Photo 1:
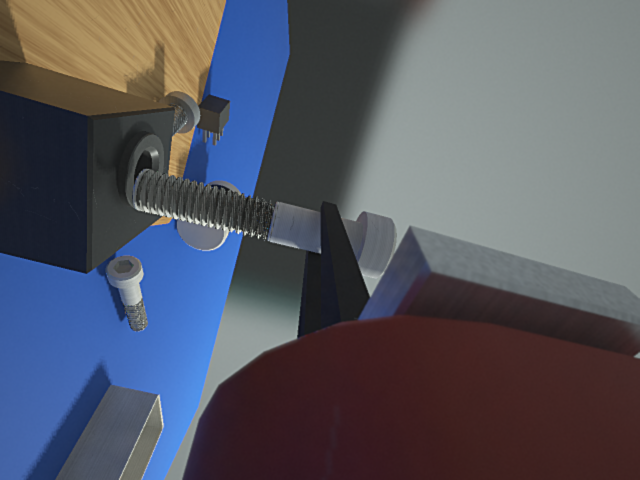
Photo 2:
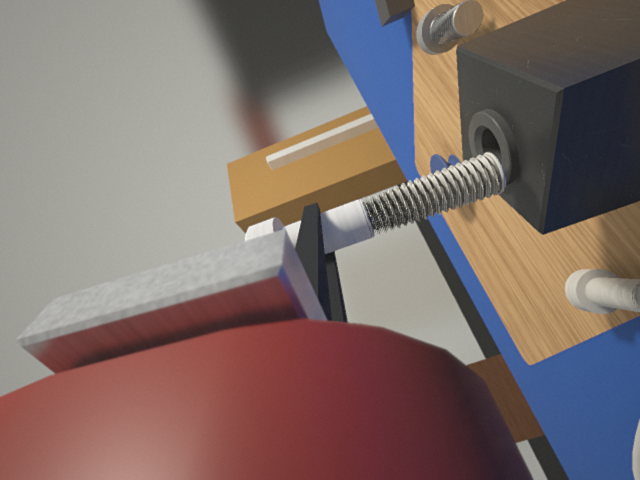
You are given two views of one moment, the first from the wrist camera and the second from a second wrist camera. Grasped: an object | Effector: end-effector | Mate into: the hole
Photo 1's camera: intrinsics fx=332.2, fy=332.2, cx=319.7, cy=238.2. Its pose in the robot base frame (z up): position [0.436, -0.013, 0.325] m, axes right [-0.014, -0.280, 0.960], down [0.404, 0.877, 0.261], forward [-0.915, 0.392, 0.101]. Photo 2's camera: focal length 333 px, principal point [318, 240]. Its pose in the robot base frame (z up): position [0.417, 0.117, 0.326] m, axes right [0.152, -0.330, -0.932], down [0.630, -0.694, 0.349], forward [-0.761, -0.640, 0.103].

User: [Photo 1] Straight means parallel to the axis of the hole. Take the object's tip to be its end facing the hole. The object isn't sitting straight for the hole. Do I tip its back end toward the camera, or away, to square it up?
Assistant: Toward
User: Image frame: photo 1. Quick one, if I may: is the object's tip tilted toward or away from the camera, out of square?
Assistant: Toward
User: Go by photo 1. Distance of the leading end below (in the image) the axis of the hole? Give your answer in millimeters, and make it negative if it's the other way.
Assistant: 6.9
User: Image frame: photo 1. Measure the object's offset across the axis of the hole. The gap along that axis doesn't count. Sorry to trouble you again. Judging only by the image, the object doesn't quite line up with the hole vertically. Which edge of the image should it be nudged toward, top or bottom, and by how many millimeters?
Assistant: Top, 6.9 mm
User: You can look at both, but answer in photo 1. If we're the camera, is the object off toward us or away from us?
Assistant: toward us
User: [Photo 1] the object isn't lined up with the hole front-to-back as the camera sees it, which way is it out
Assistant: forward, toward the camera
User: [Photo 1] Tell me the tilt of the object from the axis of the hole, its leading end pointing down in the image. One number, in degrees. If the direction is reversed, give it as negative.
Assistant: 2
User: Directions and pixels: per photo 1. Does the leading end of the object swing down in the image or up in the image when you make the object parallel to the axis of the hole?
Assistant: up
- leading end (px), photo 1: [142, 189]
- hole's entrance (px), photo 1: [147, 172]
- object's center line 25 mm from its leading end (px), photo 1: [211, 206]
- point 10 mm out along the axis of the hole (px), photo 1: [172, 179]
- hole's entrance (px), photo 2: [487, 150]
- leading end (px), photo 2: [495, 172]
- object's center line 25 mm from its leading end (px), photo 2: [426, 196]
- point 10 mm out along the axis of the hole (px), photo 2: [462, 160]
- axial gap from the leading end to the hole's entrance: 5.8 mm
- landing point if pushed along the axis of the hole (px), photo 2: [510, 166]
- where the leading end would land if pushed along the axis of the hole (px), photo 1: [125, 184]
